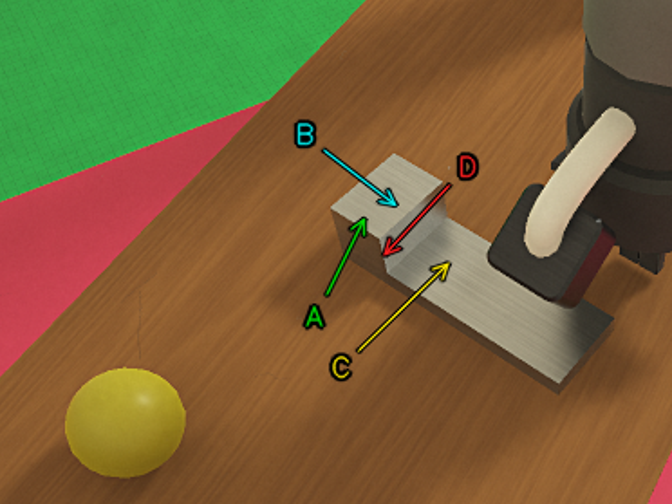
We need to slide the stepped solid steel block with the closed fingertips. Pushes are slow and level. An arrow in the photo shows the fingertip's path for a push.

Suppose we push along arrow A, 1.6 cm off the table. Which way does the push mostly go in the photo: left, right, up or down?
up

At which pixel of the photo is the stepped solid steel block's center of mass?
(443, 258)

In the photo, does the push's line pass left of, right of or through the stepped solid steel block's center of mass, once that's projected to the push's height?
Left of it

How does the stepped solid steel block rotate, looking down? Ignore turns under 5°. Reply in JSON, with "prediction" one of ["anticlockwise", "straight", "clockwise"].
{"prediction": "clockwise"}
